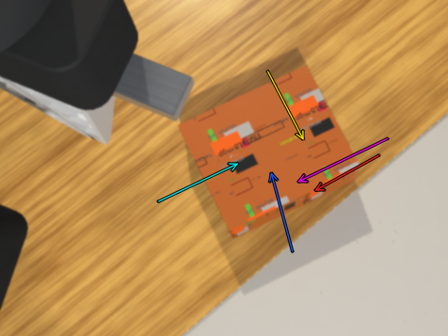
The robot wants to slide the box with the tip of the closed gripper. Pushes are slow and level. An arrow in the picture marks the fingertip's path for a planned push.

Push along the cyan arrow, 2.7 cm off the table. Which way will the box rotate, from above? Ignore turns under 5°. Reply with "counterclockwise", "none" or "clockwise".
none
